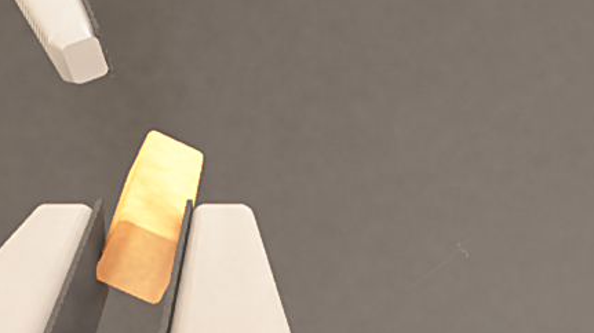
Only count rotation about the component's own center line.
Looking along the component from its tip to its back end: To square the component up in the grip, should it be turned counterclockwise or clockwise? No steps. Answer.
Clockwise
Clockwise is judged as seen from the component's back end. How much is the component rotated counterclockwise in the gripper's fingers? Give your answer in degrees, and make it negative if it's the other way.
-26.7
